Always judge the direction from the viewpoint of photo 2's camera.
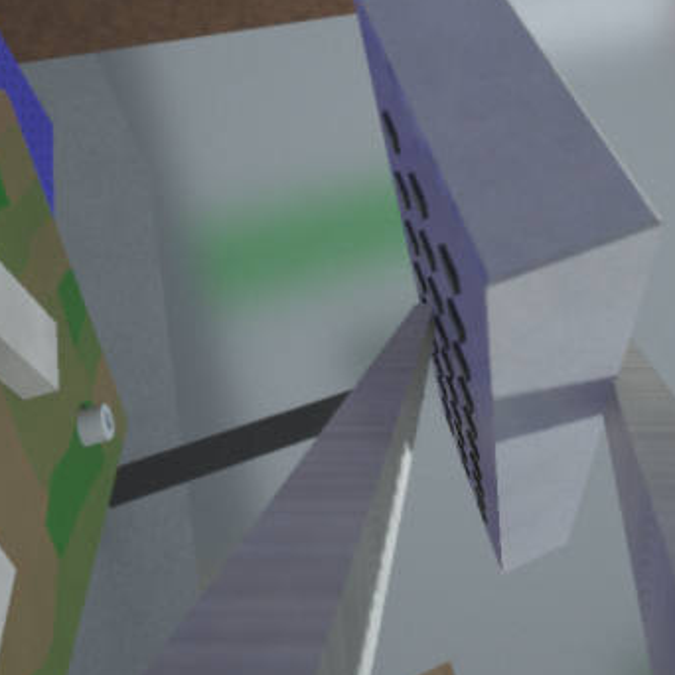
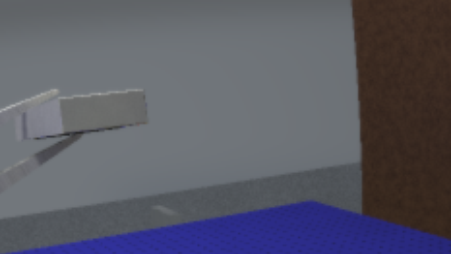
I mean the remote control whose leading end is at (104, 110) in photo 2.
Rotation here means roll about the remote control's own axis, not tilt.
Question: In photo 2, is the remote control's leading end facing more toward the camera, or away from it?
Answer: Toward

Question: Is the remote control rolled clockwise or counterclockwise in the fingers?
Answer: Clockwise
